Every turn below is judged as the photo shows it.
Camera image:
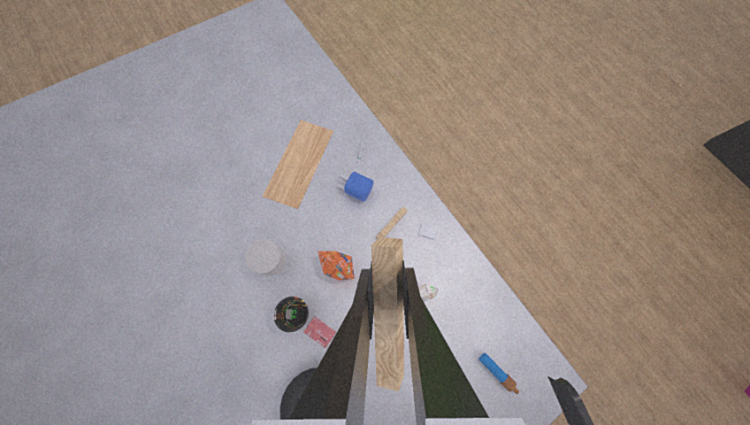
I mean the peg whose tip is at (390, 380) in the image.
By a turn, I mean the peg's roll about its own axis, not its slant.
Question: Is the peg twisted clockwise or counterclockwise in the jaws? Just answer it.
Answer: clockwise
